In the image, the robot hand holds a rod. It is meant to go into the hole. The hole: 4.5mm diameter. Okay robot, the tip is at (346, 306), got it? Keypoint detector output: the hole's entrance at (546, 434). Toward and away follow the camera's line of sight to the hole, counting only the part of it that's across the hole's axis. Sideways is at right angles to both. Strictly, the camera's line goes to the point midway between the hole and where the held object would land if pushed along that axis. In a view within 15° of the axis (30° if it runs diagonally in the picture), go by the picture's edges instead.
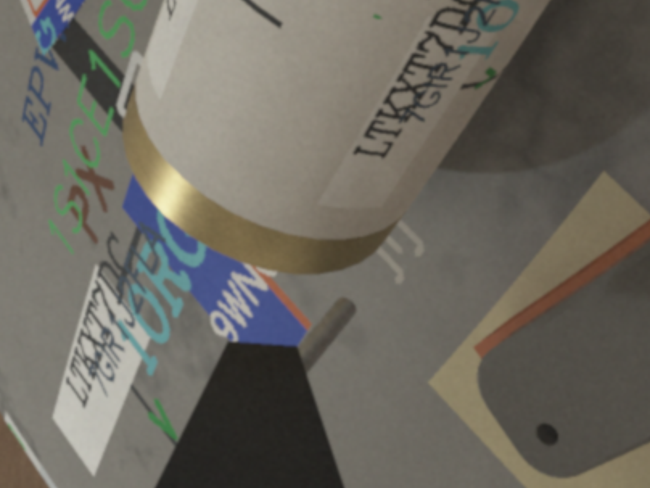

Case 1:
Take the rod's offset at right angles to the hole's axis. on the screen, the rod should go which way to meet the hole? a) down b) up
a

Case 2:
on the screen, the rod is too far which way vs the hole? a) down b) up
b

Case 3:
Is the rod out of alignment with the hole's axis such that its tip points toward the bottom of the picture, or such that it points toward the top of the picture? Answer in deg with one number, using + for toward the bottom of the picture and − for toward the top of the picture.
-16

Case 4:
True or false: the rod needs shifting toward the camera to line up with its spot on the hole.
True

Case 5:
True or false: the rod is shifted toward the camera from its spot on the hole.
False
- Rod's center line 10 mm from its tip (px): (317, 342)
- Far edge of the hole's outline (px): (538, 439)
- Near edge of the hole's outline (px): (555, 429)
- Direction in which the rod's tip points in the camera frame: [0.53, -0.49, 0.69]
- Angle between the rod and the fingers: 36 degrees
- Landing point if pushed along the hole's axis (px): (393, 279)
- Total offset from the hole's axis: 40.2 mm
